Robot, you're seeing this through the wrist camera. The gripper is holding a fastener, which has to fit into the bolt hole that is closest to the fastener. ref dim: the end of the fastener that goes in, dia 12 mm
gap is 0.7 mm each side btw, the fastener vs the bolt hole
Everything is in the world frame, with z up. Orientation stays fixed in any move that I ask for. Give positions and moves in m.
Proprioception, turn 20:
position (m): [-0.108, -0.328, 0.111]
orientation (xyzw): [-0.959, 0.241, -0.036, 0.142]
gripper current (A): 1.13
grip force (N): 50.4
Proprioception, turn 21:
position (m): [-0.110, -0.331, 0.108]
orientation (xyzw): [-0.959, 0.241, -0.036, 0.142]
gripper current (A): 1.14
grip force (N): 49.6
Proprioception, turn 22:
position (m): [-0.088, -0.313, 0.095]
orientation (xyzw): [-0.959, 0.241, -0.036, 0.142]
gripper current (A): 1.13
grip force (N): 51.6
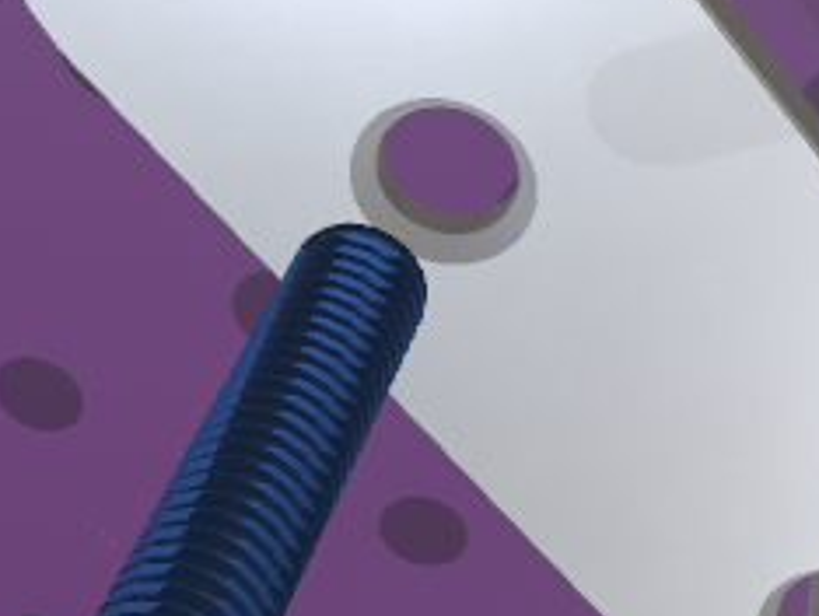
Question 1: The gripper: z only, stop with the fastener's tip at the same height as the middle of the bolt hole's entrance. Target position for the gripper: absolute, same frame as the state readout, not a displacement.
[-0.088, -0.313, 0.076]
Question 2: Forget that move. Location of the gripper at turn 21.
[-0.110, -0.331, 0.108]
